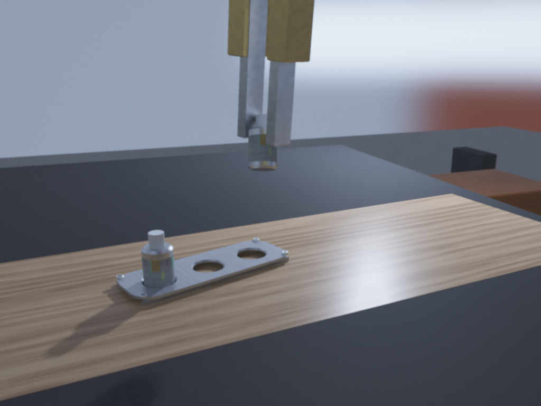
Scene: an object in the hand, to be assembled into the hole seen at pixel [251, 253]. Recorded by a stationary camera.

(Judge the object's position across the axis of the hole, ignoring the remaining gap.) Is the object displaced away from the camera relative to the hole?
No
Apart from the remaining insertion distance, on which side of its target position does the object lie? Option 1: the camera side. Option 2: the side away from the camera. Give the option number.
1
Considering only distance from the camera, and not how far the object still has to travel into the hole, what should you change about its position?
Move it farther from the camera
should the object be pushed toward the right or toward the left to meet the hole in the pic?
toward the left
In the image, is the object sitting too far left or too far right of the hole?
Right
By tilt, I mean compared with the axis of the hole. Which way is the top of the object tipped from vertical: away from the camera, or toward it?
away
